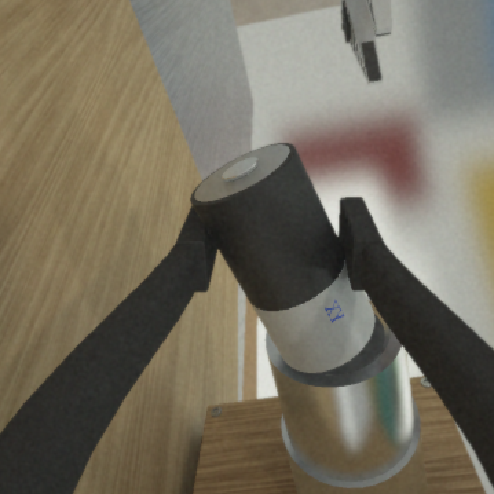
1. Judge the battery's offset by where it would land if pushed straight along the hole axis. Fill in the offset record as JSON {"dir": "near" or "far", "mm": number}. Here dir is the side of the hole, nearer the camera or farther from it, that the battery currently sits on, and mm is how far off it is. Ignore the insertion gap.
{"dir": "near", "mm": 4.4}

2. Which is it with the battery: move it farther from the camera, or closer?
Move it farther from the camera, 4.4 mm.

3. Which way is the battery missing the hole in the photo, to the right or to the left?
It's missing it to the left.

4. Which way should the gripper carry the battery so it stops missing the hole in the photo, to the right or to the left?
It should carry it to the right.

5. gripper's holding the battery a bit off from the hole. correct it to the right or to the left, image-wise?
to the right

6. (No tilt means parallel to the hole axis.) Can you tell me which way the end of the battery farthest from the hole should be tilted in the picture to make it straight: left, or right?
Right
